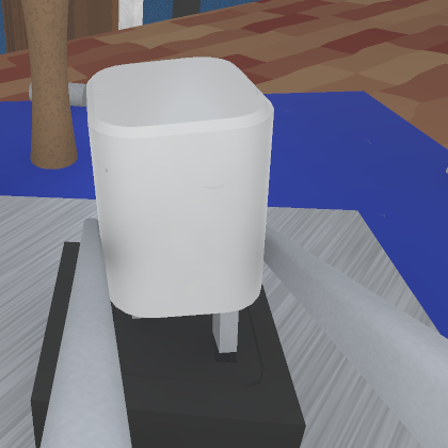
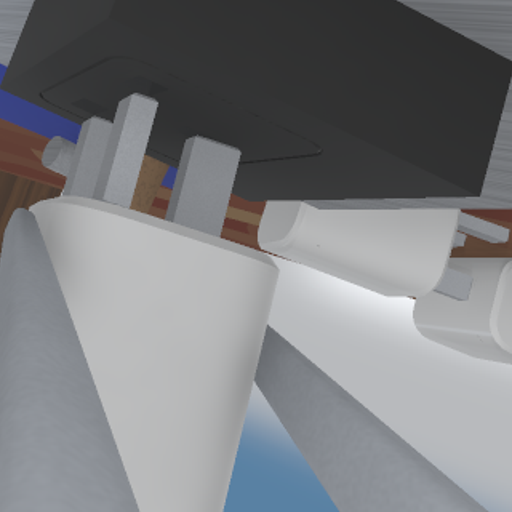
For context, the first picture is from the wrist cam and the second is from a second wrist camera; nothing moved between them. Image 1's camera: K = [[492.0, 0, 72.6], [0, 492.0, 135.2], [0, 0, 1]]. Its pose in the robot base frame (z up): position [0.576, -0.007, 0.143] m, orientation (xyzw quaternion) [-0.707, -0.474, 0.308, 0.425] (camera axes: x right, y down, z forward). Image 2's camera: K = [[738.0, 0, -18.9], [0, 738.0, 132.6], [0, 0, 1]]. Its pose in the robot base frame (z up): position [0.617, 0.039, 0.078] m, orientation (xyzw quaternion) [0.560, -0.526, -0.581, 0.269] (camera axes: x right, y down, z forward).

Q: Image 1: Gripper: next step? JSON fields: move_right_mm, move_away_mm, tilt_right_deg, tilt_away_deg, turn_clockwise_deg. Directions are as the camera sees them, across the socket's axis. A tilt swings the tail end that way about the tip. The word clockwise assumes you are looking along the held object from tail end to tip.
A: {"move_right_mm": 1.1, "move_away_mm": 1.1, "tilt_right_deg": 5, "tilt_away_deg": 0, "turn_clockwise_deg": 6}
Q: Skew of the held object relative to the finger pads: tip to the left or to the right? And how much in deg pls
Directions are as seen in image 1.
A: right, 6°
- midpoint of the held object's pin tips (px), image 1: [176, 310]
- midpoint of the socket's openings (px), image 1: [180, 311]
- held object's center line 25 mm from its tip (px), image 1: [173, 232]
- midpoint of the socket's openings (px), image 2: [164, 120]
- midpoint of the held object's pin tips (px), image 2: [171, 128]
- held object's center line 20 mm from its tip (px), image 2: [139, 247]
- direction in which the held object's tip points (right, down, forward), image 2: [0.29, -0.94, 0.16]
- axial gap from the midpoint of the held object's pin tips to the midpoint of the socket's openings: 1.0 mm
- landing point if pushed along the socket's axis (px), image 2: [173, 123]
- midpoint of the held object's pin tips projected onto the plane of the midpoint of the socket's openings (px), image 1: [175, 313]
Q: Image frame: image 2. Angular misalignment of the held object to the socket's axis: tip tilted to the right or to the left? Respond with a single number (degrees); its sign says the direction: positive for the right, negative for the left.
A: -4
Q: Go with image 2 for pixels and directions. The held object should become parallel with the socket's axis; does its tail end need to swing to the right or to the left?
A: left
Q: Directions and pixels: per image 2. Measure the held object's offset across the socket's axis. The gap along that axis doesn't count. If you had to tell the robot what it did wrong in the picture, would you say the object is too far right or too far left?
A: I'd say it's too far right.
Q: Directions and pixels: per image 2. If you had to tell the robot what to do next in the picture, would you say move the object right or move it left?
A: I'd say move it left.
